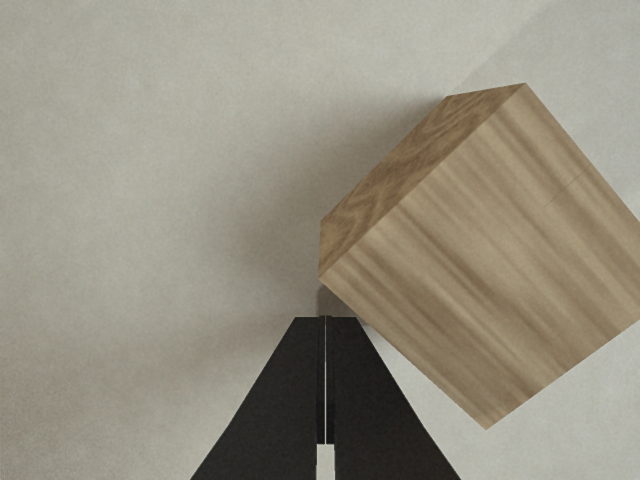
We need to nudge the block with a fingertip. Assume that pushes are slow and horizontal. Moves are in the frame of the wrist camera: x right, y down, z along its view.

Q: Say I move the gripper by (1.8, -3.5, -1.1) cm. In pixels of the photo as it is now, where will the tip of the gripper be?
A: (389, 214)

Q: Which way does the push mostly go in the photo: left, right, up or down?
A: up

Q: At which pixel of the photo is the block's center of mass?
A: (464, 245)

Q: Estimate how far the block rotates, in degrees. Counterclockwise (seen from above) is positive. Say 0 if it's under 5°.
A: -19
